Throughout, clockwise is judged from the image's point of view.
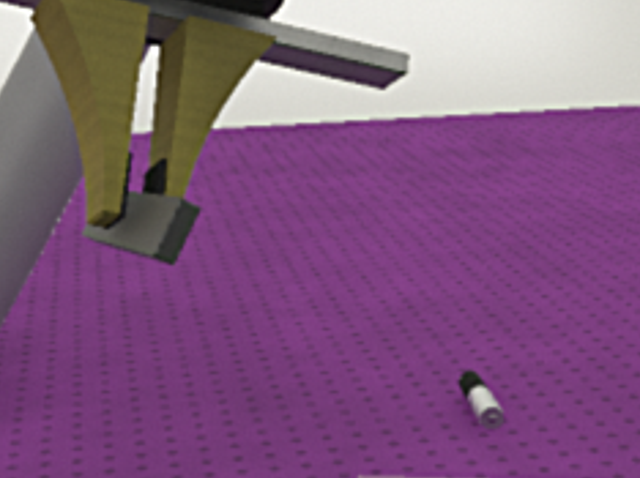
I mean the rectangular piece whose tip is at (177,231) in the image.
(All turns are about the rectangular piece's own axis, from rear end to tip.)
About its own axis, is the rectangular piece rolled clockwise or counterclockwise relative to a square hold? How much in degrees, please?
Clockwise, 16 degrees
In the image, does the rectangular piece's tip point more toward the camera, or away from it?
Toward
